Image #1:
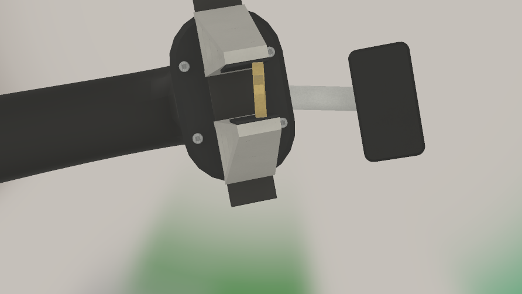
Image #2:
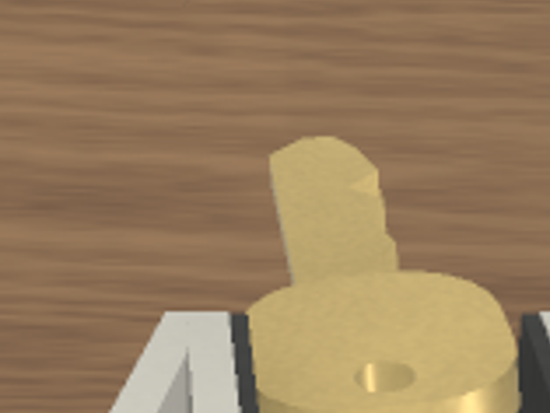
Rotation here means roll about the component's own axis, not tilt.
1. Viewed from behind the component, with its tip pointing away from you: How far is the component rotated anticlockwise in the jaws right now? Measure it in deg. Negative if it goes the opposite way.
7
